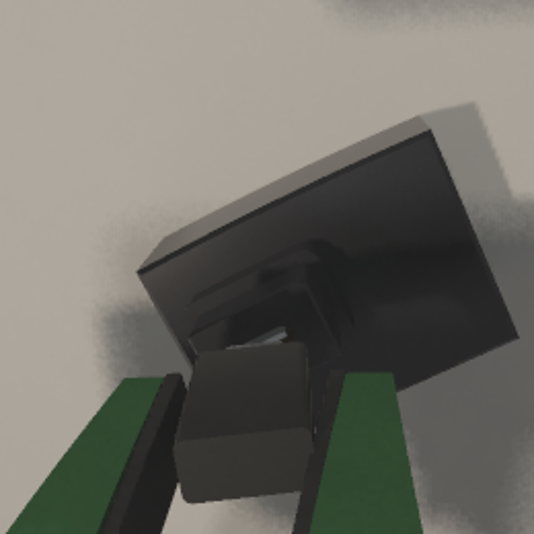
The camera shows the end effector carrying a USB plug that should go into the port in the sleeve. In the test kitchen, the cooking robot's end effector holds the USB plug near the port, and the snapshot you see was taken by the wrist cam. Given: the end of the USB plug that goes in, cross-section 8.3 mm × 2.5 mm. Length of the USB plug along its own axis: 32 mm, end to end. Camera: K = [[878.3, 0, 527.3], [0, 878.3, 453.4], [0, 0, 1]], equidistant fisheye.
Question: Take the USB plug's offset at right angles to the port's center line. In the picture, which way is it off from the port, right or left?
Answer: left

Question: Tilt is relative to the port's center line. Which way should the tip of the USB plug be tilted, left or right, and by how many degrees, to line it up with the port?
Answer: Right, 3 degrees

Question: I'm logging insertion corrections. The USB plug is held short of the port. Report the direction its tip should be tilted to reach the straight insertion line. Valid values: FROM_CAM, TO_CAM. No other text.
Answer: TO_CAM

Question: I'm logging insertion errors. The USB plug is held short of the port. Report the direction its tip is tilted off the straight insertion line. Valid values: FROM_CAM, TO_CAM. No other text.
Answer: FROM_CAM

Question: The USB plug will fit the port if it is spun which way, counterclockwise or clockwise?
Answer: counterclockwise

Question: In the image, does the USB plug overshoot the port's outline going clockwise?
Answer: Yes.

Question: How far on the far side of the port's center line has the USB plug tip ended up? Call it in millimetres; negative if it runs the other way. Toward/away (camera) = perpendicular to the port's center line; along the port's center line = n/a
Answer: -1.7
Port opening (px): (264, 346)
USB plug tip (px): (255, 352)
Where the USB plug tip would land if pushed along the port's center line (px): (260, 332)
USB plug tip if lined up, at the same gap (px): (259, 366)
